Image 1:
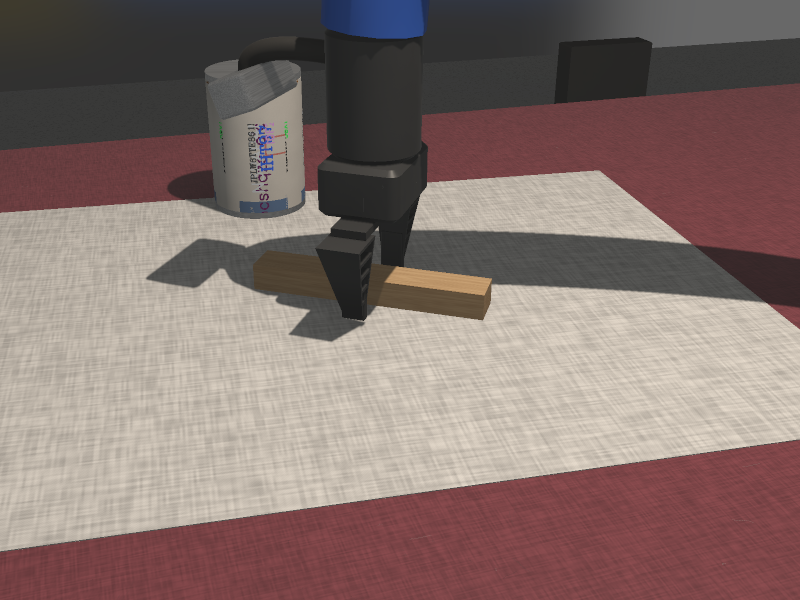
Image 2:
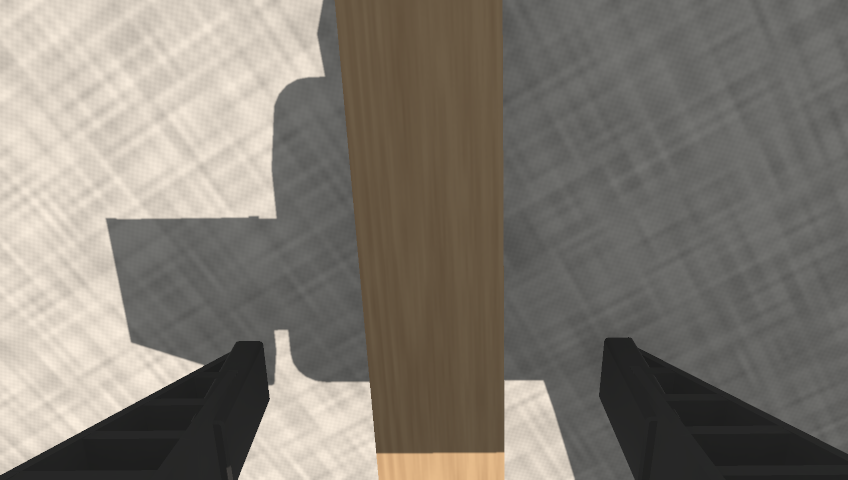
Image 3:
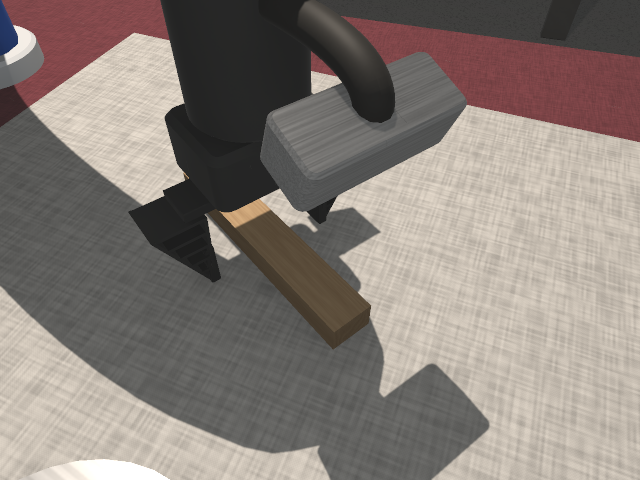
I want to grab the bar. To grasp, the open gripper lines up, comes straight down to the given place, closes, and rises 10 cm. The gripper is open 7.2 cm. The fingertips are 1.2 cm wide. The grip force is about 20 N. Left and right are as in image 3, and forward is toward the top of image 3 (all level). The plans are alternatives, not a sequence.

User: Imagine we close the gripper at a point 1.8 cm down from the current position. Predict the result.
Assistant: A finger hits the table on the way in.

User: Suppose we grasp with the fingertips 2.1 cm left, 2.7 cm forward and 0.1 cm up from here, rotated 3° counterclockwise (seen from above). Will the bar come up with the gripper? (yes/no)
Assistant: yes

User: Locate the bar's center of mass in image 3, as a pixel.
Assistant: (267, 240)

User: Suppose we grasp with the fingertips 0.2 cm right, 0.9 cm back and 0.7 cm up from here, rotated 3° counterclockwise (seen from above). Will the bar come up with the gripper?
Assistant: Yes.

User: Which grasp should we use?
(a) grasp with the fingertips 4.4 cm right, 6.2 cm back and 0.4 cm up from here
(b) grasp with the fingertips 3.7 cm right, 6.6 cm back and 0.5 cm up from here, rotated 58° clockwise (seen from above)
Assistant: (a)

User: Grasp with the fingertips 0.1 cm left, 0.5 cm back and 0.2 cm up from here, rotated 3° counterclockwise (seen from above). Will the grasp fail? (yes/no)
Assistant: no

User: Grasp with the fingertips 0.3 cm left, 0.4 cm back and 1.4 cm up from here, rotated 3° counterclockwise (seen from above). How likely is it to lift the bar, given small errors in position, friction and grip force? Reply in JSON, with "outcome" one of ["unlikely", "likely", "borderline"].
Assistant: {"outcome": "borderline"}

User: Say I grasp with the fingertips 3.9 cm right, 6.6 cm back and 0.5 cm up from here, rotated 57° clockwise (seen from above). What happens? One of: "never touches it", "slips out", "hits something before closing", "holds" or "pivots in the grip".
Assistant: slips out

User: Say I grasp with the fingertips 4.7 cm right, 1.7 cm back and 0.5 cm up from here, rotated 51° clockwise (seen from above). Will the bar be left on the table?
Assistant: Yes.

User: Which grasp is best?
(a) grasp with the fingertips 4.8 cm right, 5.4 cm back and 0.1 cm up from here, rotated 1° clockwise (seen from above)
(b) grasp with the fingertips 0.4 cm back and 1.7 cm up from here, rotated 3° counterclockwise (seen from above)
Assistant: (a)

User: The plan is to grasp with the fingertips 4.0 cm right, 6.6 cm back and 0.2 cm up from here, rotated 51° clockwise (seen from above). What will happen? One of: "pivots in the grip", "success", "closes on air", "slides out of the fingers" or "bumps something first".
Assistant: slides out of the fingers

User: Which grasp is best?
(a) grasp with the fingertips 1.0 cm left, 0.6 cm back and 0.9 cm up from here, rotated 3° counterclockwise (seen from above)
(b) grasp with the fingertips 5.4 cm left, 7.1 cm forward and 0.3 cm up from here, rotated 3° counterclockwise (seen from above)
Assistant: (a)
